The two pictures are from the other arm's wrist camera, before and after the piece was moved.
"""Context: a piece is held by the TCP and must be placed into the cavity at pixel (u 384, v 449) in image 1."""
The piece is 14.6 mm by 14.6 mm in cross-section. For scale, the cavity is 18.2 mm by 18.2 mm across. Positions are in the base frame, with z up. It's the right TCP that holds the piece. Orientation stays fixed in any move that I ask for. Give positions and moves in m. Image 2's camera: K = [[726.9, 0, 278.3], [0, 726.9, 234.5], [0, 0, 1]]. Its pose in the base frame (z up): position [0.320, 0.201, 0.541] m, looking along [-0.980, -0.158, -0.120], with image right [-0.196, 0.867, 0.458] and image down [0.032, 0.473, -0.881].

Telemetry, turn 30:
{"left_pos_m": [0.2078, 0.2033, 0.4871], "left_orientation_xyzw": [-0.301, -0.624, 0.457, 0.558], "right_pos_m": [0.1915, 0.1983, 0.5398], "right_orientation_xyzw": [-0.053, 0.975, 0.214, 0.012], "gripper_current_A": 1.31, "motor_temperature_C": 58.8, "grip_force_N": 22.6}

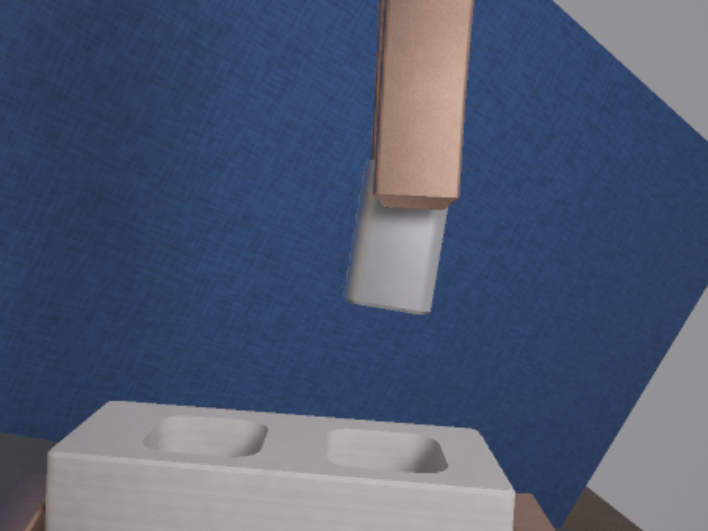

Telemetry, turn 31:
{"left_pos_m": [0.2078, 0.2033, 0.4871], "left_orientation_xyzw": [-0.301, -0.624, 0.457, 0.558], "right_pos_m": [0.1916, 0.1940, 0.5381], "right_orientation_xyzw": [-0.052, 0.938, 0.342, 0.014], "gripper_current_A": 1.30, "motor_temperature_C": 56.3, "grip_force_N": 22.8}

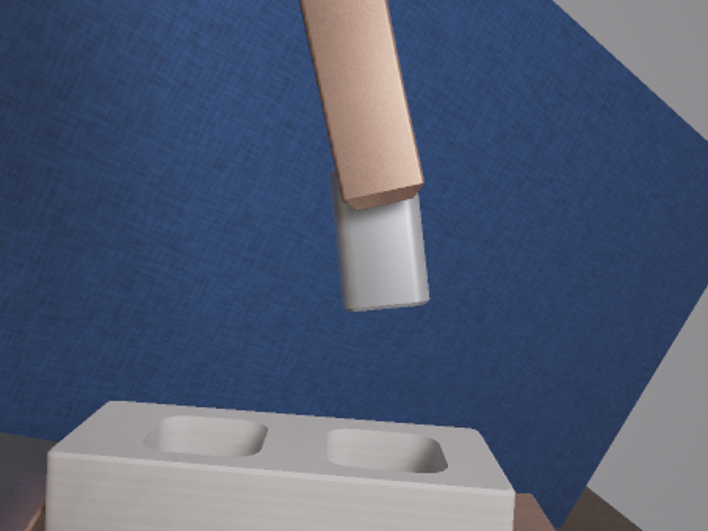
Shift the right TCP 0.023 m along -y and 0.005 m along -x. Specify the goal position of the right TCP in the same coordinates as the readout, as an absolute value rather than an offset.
[0.1866, 0.1710, 0.5381]
